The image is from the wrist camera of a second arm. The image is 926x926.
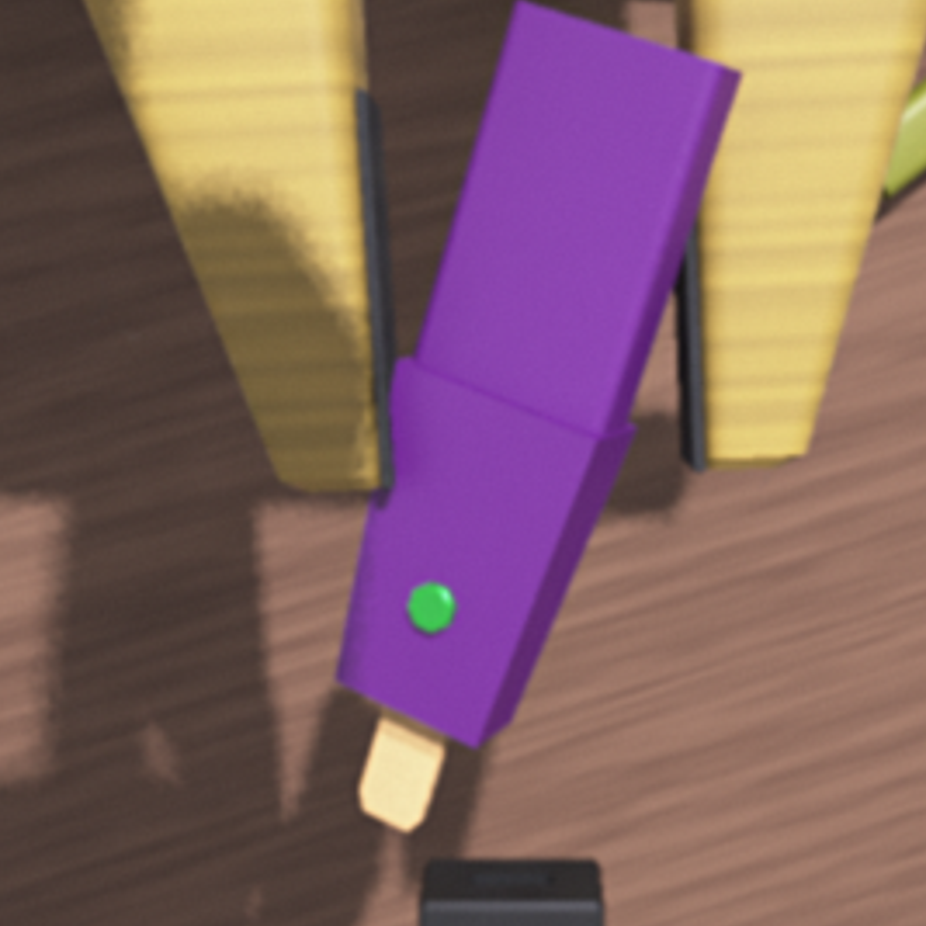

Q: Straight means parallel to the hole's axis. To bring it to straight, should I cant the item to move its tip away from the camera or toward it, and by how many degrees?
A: Tip toward the camera, 8°

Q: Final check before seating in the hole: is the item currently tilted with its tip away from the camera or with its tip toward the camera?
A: It is tilted with its tip 8° away from the camera.

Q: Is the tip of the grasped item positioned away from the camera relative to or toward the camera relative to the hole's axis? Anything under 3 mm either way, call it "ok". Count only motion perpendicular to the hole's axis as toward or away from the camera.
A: away

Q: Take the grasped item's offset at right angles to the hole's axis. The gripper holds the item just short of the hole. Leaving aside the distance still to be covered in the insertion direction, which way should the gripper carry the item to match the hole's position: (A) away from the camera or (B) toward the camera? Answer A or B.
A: B

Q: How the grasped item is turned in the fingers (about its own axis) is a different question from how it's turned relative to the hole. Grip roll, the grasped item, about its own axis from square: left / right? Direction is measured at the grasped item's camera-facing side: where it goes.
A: left

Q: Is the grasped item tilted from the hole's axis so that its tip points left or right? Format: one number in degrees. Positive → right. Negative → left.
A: -17

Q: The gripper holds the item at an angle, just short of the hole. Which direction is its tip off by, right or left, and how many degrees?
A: Left, 17 degrees

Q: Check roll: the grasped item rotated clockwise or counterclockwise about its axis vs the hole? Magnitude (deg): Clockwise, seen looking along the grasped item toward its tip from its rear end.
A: clockwise, 22°

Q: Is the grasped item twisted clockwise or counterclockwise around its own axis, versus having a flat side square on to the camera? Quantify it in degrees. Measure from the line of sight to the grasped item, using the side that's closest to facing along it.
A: clockwise, 20°
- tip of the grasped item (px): [387, 818]
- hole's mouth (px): [511, 879]
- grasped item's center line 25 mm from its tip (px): [497, 464]
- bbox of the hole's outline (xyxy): [469, 874, 554, 884]
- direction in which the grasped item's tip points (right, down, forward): [-0.29, 0.91, 0.29]
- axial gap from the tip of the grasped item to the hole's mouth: 2.7 mm
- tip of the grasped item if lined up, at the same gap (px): [511, 838]
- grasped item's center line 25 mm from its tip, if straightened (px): [381, 436]
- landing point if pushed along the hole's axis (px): [388, 857]
